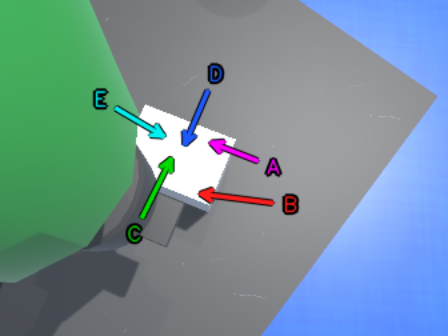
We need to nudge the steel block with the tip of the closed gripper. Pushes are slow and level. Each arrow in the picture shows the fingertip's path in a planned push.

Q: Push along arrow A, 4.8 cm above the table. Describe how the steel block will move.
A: It slides, and turns counterclockwise by about 10° (seen from above).
